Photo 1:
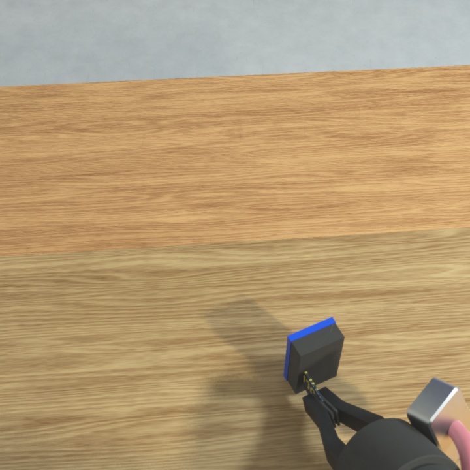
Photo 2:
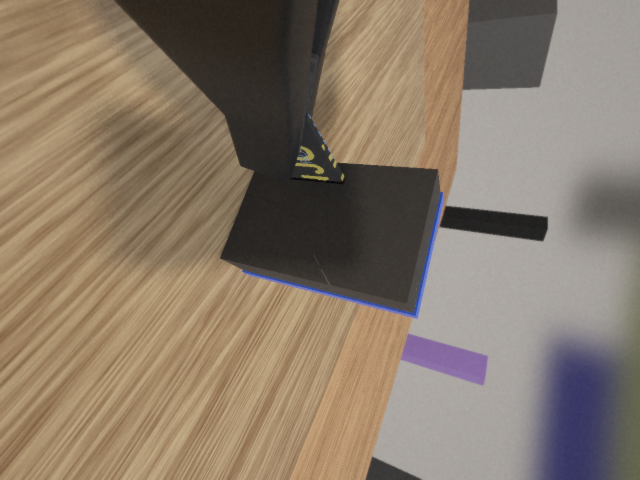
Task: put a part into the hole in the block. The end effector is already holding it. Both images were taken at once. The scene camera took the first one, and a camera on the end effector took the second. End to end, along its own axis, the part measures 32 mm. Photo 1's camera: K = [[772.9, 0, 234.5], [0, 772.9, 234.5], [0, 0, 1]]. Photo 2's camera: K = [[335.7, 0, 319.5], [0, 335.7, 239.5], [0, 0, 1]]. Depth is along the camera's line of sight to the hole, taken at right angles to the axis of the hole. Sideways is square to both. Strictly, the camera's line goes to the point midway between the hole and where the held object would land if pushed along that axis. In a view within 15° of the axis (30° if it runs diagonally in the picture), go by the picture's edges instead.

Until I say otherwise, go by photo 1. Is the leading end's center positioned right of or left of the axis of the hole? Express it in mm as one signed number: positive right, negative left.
-0.1

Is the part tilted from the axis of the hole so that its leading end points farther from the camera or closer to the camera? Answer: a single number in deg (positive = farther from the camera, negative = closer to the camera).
0

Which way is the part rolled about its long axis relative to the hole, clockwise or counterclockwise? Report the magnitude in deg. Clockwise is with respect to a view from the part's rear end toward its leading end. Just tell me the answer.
0 degrees
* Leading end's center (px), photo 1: (304, 377)
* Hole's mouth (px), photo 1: (304, 377)
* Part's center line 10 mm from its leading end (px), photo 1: (309, 386)
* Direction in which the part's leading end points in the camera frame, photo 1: [-0.44, -0.70, 0.56]
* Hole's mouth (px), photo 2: (312, 177)
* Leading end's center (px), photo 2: (313, 176)
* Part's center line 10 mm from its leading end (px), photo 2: (301, 161)
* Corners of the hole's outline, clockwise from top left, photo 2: (285, 171), (345, 177), (343, 183), (283, 178)
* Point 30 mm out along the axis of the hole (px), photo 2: (272, 122)
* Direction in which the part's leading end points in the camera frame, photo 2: [0.36, 0.36, 0.86]
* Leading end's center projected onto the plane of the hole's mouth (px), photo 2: (313, 177)
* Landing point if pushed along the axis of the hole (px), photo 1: (304, 377)
